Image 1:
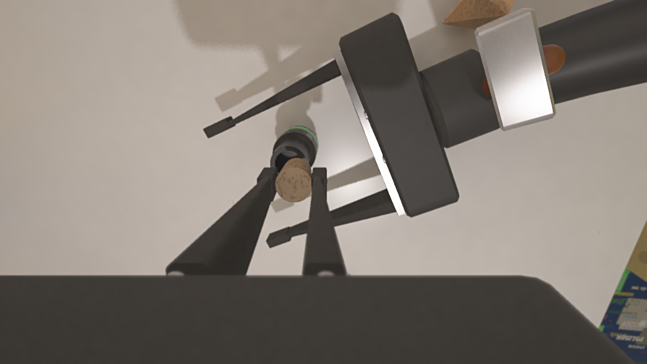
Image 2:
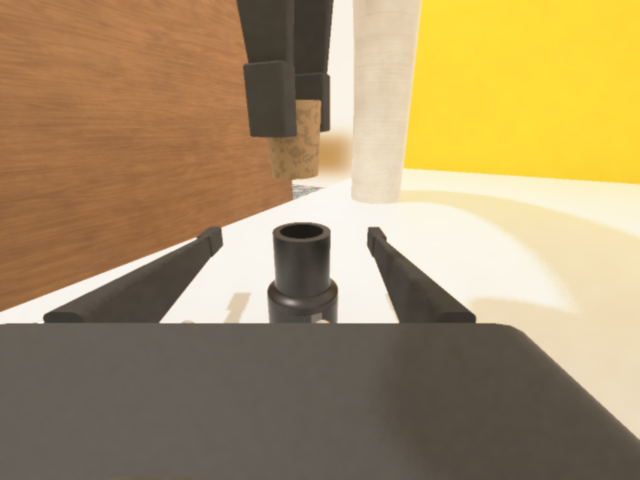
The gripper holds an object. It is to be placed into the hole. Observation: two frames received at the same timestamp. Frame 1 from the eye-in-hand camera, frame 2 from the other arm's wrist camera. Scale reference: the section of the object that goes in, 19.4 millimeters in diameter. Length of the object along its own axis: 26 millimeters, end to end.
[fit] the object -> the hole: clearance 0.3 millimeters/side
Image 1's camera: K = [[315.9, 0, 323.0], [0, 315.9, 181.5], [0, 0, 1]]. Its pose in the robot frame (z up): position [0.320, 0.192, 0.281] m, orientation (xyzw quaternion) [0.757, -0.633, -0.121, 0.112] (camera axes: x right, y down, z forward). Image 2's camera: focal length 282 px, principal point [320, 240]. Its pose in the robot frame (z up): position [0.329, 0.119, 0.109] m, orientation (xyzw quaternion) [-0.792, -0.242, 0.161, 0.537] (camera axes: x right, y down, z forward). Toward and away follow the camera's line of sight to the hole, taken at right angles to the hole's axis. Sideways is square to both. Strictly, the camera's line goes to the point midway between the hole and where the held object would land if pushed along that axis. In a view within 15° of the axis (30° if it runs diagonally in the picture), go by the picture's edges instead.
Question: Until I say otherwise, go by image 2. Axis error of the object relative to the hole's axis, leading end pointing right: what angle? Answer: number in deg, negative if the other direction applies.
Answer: 1
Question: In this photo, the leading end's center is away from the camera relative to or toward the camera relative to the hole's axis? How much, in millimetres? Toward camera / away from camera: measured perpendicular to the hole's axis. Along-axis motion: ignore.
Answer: 9.8 mm toward
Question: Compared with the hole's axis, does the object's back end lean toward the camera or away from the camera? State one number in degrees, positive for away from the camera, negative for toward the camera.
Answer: -2
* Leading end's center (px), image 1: [297, 171]
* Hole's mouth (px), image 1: [288, 164]
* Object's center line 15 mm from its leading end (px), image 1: [295, 179]
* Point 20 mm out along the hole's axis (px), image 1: [284, 172]
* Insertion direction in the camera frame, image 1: [0.04, -0.32, 0.95]
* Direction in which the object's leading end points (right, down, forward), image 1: [0.00, -0.32, 0.95]
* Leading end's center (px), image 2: [295, 175]
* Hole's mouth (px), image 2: [301, 230]
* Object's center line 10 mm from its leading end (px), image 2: [293, 148]
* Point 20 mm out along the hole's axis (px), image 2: [300, 187]
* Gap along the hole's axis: 26.7 mm
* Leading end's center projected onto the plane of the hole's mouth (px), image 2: [297, 238]
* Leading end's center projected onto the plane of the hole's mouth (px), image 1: [301, 160]
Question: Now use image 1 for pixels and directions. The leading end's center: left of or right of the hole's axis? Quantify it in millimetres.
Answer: 7.5 mm right
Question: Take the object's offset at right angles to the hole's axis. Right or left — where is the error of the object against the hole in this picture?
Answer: Right
